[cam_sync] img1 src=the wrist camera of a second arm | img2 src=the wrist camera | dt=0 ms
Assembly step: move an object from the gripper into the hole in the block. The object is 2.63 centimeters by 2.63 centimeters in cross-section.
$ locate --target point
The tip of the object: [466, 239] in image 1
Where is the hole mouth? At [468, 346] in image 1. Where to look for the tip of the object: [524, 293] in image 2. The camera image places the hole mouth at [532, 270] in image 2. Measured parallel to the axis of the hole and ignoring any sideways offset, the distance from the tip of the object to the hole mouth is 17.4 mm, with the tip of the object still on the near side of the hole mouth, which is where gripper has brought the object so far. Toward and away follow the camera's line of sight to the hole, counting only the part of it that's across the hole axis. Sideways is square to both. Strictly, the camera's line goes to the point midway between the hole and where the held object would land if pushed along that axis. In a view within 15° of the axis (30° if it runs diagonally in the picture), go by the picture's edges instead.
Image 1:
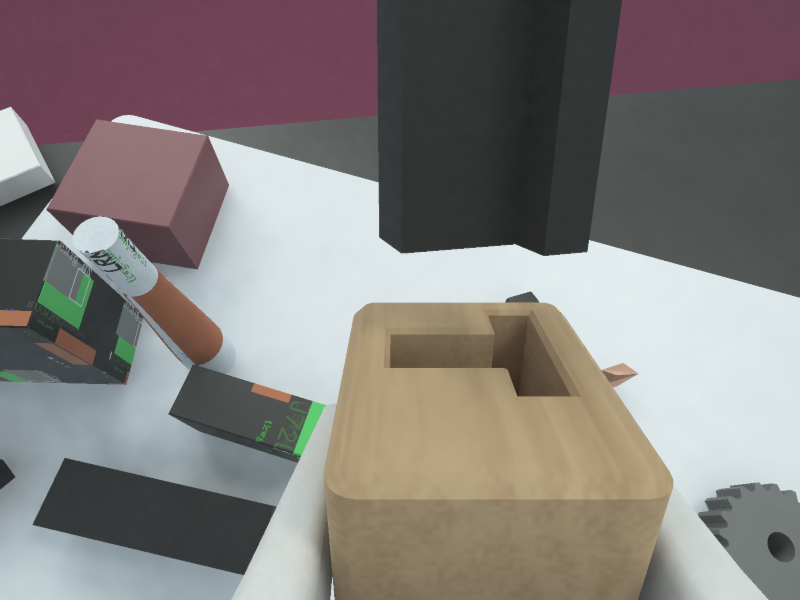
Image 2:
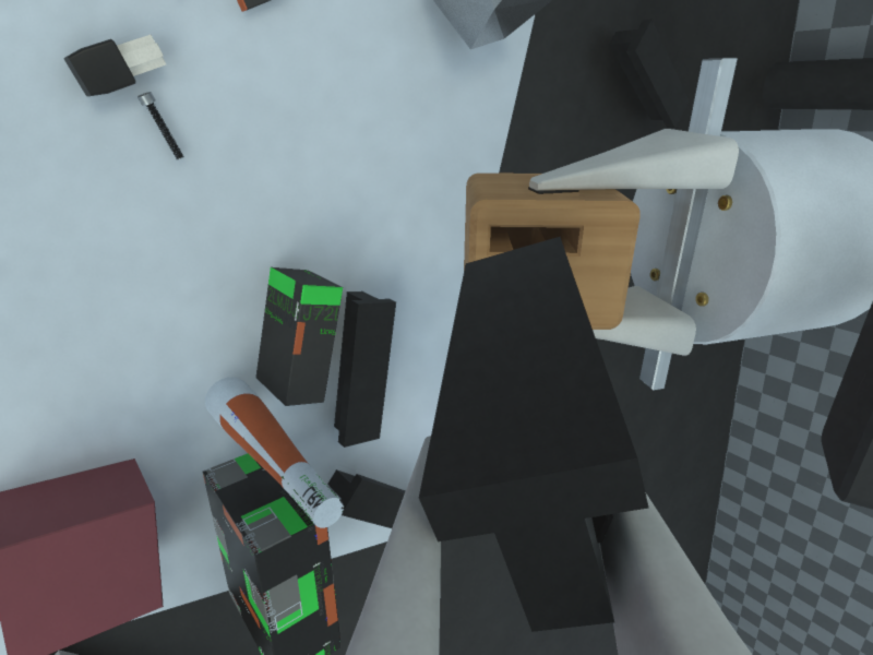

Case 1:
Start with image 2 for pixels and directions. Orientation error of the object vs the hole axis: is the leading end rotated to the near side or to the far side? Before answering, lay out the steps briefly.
Leading end at [524, 293]
50 mm back along its center line: [533, 387]
If it were straight, that would be at [555, 389]
The difference has a component of 8.5 px to the near side
At about 4.33 px/mm, that's 8.5 / 4.33 = 2.0 mm
Its tail end leans asin(2.0 / 50) = 2° that way, so its leading end points to the far side
Answer: far side

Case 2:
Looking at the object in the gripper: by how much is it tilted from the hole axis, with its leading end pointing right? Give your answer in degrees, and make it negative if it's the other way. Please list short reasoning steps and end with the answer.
Leading end at [524, 293]
50 mm back along its center line: [533, 387]
If it were straight, that would be at [555, 389]
The difference has a component of 20.4 px left
At about 5.15 px/mm, that's 20.4 / 5.15 = 4.0 mm
Its tail end leans asin(4.0 / 50) = 5° that way, so its leading end points right
Answer: 5

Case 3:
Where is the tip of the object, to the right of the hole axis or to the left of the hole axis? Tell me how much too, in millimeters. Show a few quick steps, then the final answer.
Leading end at [524, 293], hole at [532, 270]
Gap along the axis ≈ 17.4 mm
Pushed straight in, it lands at [517, 272]
Its miss has a component of 14.7 px left
Scale that way ≈ 3.29 px/mm
Offset = 14.7 / 3.29 = 4.5 mm
Answer: left, 4.5 mm

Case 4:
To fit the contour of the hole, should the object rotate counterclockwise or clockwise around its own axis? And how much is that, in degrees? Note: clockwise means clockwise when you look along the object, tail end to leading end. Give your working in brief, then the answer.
Across its leading end, its midline runs from [479, 305] to [571, 281]
Matched to the hole, that would run from [477, 291] to [572, 296]
So it's rolled about 19° counterclockwise
Answer: clockwise, 19°
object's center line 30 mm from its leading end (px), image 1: [477, 31]
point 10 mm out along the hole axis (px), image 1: [472, 292]
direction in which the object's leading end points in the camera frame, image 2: [0.11, -0.42, 0.90]
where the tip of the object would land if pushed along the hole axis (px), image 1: [461, 333]

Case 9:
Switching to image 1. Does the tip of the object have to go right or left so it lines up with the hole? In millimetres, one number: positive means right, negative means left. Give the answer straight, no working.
1.5
